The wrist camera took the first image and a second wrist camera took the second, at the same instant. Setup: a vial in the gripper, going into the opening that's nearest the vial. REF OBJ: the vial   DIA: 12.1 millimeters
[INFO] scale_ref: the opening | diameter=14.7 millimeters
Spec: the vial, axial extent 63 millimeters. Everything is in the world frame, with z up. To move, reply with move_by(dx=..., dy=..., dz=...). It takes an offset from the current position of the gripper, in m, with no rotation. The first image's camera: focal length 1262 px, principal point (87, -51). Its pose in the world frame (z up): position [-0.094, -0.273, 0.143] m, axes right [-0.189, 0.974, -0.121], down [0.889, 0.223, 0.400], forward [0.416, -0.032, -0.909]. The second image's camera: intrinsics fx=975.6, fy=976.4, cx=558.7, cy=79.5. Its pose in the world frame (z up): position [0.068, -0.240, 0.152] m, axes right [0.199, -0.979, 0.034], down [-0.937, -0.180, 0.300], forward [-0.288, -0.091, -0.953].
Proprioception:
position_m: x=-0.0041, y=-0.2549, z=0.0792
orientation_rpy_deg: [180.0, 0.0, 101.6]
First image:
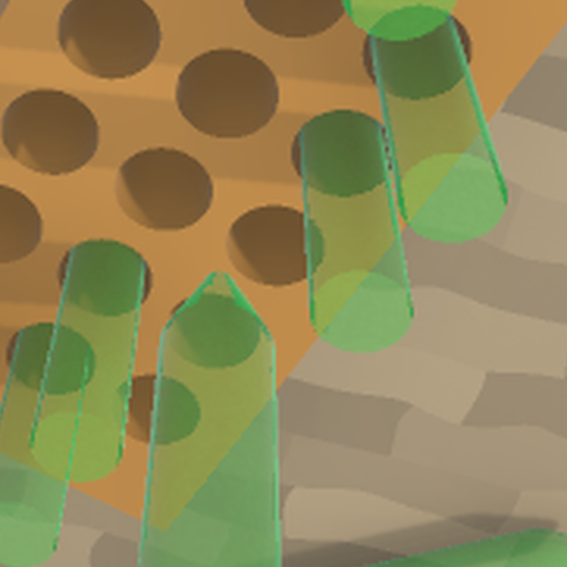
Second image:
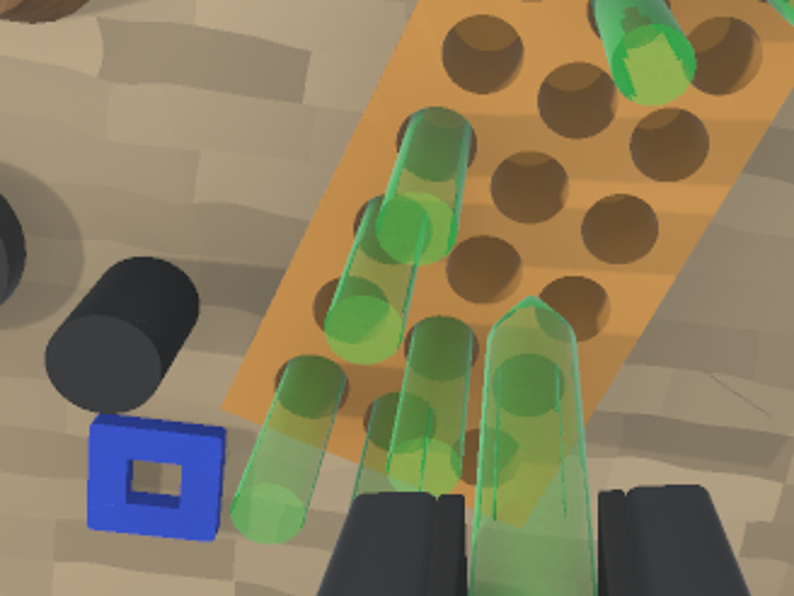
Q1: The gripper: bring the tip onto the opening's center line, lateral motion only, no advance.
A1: move_by(dx=-0.0001, dy=0.0000, dz=0.0000)
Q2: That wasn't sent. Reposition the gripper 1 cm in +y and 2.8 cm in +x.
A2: move_by(dx=0.0280, dy=0.0100, dz=0.0000)
